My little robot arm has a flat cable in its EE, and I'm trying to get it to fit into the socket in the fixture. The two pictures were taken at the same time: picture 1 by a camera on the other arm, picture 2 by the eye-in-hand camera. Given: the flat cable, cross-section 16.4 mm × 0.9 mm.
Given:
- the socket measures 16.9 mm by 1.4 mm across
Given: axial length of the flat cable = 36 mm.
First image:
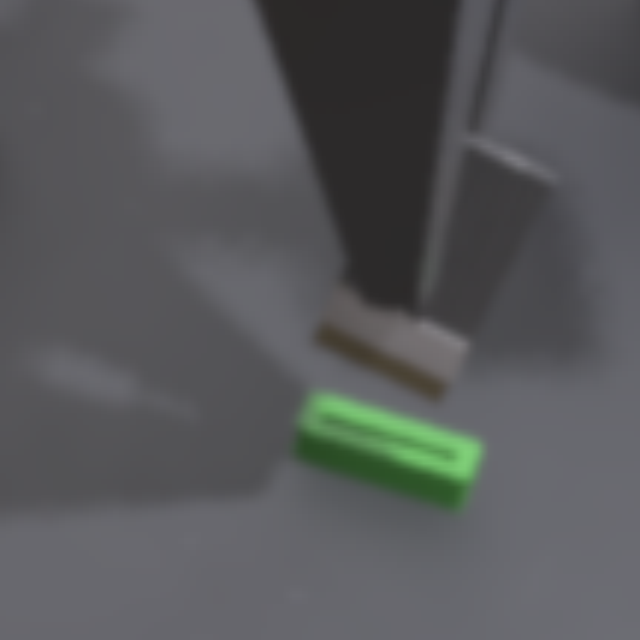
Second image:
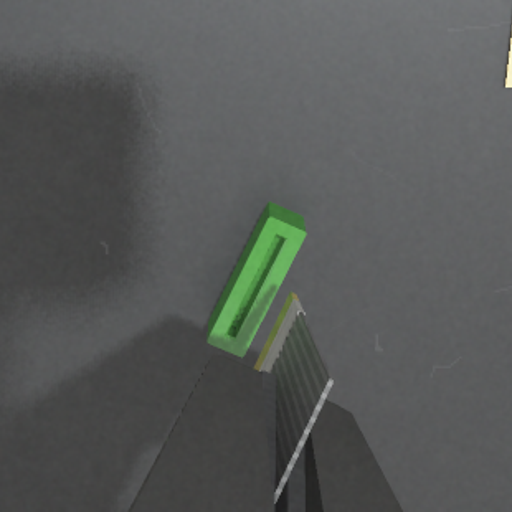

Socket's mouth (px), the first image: [388, 434]
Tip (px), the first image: [376, 371]
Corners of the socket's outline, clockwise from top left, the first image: [323, 410], [458, 452], [454, 460], [320, 417]
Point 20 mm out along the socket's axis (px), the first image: [408, 314]
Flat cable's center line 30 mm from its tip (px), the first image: [464, 186]
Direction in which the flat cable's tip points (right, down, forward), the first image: [-0.22, 0.57, 0.79]
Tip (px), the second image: [266, 348]
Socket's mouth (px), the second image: [256, 288]
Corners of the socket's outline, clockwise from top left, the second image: [276, 236], [285, 239], [235, 339], [226, 335]
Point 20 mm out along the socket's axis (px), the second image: [257, 356]
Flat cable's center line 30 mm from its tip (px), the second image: [289, 432]
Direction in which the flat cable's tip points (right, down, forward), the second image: [-0.08, -0.03, 1.00]
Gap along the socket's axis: 0.012 m
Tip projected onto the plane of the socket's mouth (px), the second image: [265, 307]
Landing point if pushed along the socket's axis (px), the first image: [365, 443]
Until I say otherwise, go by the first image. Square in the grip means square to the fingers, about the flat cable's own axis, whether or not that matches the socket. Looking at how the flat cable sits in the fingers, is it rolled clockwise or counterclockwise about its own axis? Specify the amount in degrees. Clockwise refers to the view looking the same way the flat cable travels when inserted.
0 deg
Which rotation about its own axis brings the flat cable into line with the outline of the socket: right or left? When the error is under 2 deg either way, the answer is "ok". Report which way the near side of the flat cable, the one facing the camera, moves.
ok
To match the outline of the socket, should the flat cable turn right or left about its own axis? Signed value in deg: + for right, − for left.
1
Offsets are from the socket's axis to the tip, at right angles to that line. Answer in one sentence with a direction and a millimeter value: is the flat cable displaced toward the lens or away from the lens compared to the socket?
It is displaced 2 mm toward the lens.
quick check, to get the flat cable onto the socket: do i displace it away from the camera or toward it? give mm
away from the camera, 2 mm
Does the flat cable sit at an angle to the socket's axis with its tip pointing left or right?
Left
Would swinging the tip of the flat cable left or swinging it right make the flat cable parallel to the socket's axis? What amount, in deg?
Right, 12 deg
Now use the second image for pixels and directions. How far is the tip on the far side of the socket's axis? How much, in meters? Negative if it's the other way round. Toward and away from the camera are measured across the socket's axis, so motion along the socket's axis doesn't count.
0.003
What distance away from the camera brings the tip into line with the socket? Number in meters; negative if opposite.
-0.003
